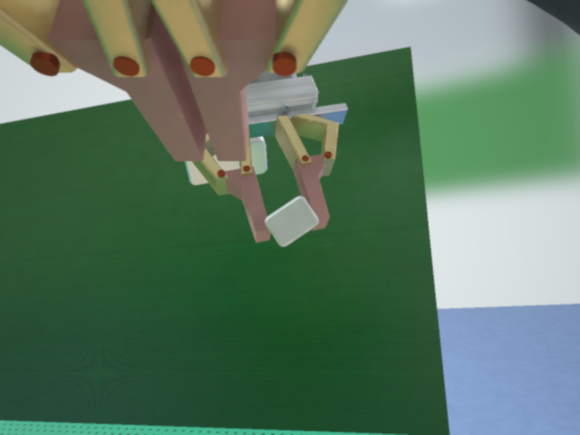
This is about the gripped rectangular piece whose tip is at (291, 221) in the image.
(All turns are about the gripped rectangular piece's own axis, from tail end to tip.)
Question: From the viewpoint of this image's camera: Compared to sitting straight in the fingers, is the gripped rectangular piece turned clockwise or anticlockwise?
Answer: anticlockwise
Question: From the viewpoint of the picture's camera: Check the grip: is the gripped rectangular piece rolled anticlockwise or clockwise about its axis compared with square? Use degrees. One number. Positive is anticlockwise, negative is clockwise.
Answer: 22
